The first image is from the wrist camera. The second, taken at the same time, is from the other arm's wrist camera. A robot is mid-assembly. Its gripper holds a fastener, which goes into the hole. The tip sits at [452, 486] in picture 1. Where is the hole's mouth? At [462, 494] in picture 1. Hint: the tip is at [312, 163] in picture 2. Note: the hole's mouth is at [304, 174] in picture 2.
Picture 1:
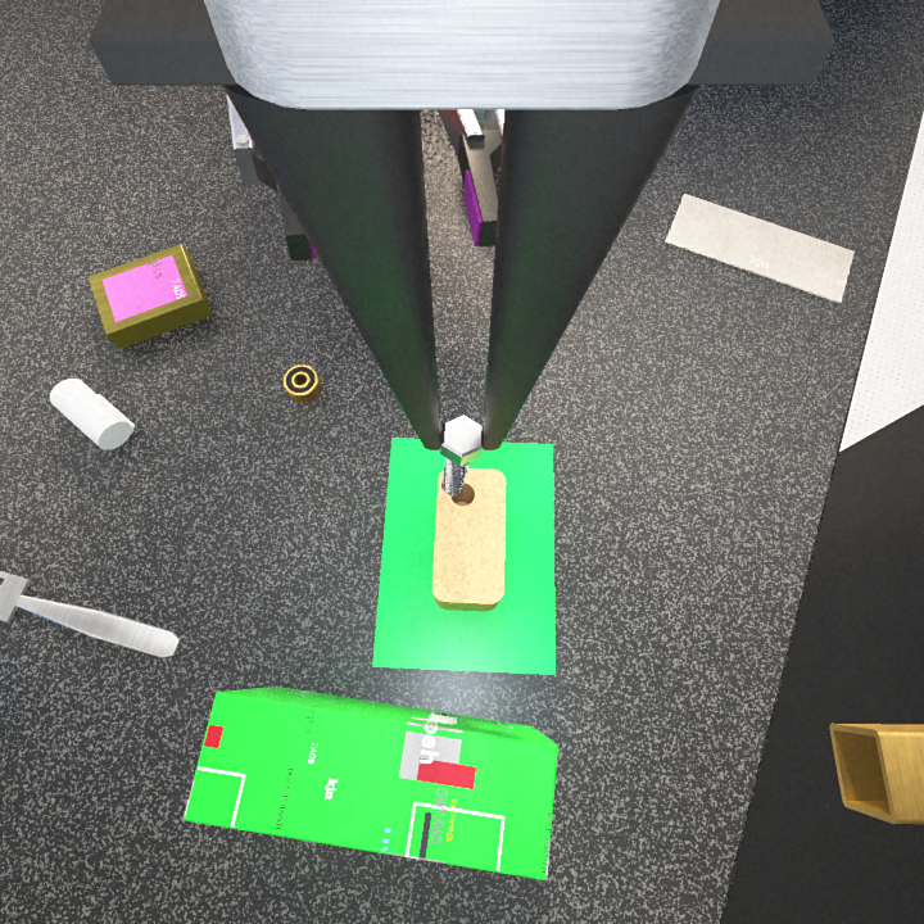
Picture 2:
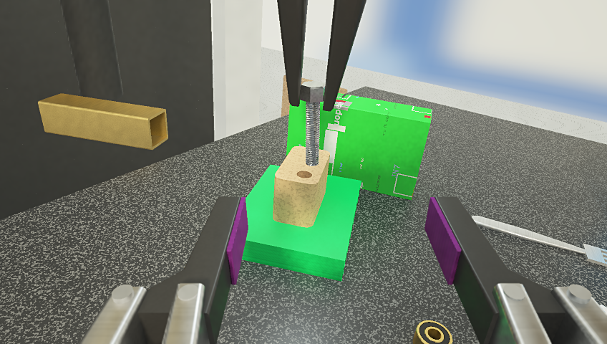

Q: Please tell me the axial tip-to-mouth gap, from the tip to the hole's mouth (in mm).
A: 8.3 mm

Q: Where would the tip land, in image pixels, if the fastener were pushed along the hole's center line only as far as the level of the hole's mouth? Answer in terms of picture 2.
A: [310, 176]

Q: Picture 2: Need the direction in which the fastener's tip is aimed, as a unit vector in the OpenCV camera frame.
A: [-0.01, 0.88, 0.48]

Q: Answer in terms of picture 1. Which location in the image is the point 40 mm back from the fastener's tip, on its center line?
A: [461, 443]

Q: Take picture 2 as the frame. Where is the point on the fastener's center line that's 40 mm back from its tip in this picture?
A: [312, 96]

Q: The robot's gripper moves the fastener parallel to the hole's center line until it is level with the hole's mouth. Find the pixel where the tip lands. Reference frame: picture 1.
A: [452, 492]

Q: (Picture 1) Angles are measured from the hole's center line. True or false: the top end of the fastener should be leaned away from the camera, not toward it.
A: False

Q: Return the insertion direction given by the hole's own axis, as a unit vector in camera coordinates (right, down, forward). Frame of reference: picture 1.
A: [-0.01, 0.33, 0.94]

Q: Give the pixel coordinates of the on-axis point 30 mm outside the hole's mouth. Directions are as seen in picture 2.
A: [308, 127]

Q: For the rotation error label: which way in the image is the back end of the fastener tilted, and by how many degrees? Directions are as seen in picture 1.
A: Right, 4°

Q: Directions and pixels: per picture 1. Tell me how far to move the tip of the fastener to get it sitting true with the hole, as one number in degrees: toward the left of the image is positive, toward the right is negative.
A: -4°

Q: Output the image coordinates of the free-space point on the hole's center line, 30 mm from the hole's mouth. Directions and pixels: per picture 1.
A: [463, 469]

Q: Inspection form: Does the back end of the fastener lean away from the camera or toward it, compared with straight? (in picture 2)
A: The back end leans 2° toward the camera.

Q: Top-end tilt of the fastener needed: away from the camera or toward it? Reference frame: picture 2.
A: The top end needs tilting 2° away from the camera.
